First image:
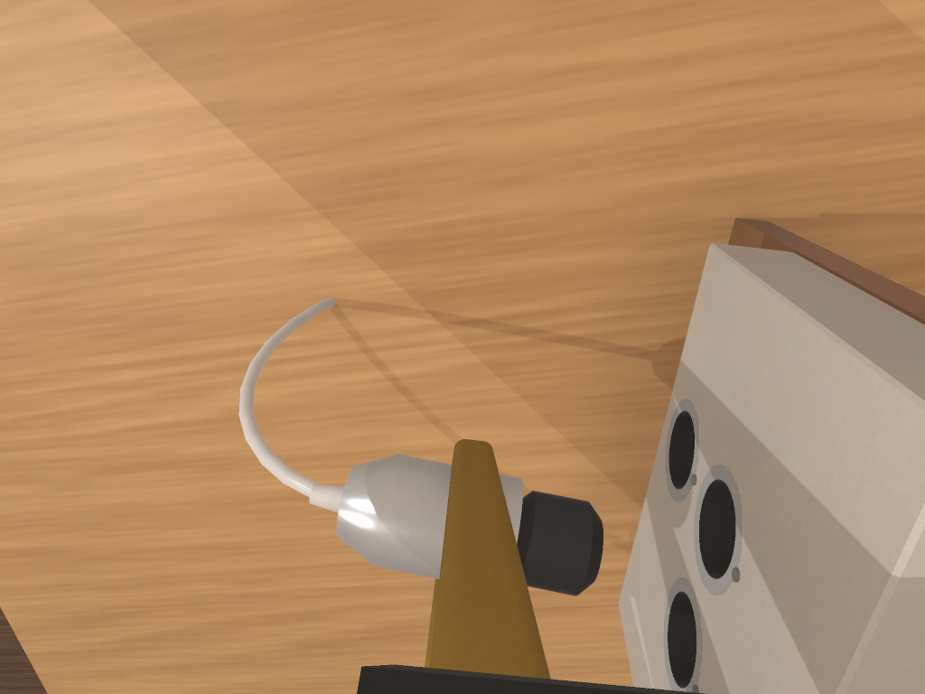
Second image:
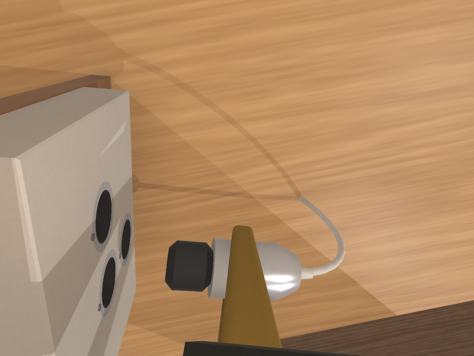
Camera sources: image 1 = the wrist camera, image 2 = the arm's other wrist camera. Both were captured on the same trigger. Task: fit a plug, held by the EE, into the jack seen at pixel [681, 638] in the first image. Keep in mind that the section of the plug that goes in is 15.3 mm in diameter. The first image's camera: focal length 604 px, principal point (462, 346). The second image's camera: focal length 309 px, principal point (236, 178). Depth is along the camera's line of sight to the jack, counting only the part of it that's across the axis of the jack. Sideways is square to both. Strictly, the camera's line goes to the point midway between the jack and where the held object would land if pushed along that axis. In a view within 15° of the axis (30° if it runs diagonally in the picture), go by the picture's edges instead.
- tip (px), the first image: (594, 550)
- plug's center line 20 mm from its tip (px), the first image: (477, 526)
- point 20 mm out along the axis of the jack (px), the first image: (567, 620)
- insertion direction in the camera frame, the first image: [0.99, 0.13, -0.06]
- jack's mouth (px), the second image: (104, 216)
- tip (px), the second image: (167, 264)
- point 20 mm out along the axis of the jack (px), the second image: (174, 218)
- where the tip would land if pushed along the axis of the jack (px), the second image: (107, 263)
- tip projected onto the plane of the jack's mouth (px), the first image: (705, 566)

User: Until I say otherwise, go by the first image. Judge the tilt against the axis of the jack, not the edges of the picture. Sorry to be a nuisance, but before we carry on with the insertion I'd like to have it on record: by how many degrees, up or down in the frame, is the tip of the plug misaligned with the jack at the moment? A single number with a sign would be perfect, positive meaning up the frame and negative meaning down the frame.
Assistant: -3°

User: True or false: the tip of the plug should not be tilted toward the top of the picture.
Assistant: False

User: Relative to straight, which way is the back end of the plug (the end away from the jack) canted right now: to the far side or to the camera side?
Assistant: Camera side

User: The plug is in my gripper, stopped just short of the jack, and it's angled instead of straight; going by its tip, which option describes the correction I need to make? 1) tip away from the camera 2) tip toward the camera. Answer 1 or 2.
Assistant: 2

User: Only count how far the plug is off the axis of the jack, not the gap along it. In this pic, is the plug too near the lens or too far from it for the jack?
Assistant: Too near

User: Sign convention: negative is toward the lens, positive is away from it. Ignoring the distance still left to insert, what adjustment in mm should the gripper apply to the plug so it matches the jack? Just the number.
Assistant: 11.3

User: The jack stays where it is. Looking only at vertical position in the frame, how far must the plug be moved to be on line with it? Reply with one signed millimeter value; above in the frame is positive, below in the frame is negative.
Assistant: -12.0 mm

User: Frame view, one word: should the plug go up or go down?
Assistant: down

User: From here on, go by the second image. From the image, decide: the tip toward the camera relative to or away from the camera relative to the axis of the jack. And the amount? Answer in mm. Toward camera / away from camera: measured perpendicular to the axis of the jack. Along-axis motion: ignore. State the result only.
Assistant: away, 9.1 mm

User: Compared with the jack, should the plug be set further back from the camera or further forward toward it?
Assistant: Further forward
